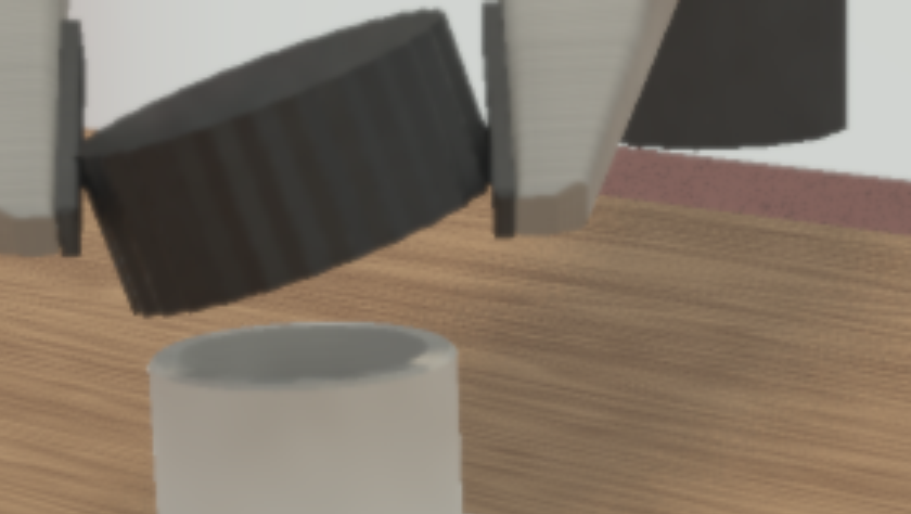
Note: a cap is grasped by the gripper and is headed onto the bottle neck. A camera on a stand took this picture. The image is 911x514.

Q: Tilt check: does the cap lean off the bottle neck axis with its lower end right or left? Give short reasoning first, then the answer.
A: Lower end at (315, 240)
10 mm back along its center line: (272, 124)
If it were straight, that would be at (310, 116)
The difference has a component of 37.9 px left
At about 12.36 px/mm, that's 37.9 / 12.36 = 3.1 mm
Its upper end leans asin(3.1 / 10) = 18° that way, so its lower end points right
Final answer: right
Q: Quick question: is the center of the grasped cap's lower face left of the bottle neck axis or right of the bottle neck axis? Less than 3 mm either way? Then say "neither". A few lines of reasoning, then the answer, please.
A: Lower end at (315, 240), bottle neck at (302, 351)
Gap along the axis ≈ 11.8 mm
Pushed straight on, it lands at (321, 382)
Its miss has a component of 18.1 px right
Scale that way ≈ 11.85 px/mm
Offset = 18.1 / 11.85 = 1.5 mm
Final answer: neither
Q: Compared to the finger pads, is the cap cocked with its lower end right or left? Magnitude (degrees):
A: 18 deg right
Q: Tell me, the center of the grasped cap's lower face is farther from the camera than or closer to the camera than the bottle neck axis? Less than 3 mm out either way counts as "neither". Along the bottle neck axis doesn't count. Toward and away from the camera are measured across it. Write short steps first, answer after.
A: Lower end at (315, 240), bottle neck at (302, 351)
Gap along the axis ≈ 11.8 mm
Pushed straight on, it lands at (321, 382)
Its miss has a component of 31.6 px closer to the camera
Scale that way ≈ 2.46 px/mm
Offset = 31.6 / 2.46 = 12.8 mm
Final answer: closer
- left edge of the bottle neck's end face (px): (154, 358)
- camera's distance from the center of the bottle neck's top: 32.4 cm
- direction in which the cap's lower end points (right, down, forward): [0.35, 0.89, 0.31]
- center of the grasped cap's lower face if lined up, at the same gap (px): (296, 214)
